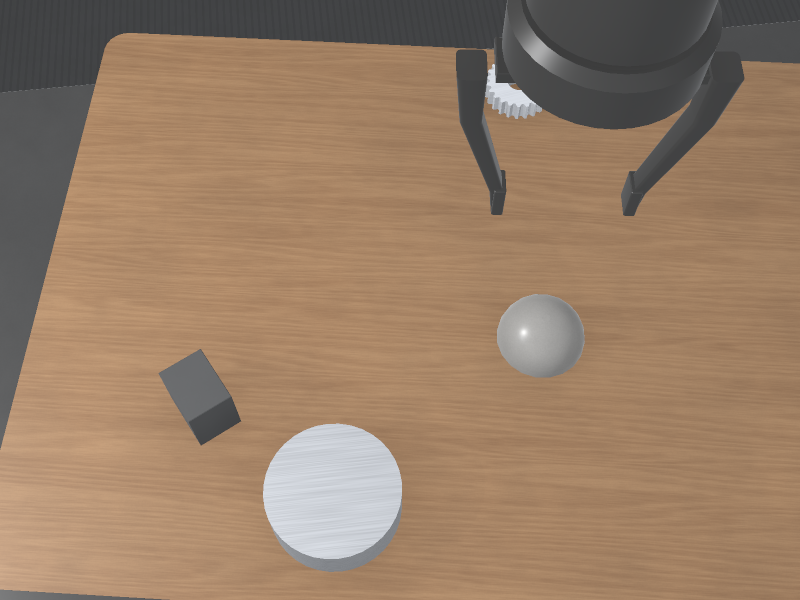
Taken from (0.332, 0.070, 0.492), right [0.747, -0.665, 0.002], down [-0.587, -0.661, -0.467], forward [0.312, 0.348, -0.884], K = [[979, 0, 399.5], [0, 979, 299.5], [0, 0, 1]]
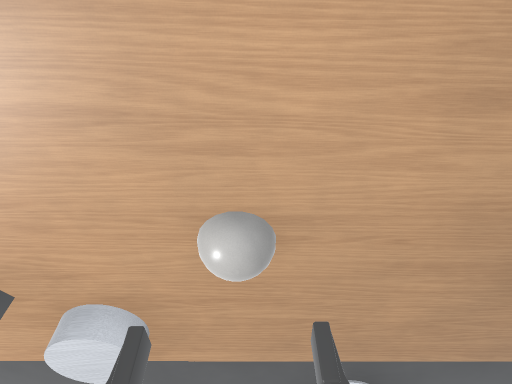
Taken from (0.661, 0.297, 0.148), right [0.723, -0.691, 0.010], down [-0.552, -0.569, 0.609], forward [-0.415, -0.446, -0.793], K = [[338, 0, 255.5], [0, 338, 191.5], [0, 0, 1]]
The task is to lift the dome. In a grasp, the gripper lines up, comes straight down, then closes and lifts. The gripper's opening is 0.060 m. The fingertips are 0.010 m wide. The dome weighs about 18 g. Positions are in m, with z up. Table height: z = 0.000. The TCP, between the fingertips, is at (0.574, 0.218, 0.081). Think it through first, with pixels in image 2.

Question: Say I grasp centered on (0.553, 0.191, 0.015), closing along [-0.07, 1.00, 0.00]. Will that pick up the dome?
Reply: Open fingertips: (203, 235) and (281, 281)
Their height above the table: 0.015 m
Way in: clear.
The fingers overlap it by 0.009 m from their tips.
They meet a corner or a slope.
That's too steep for friction to hold.
Answer: No.
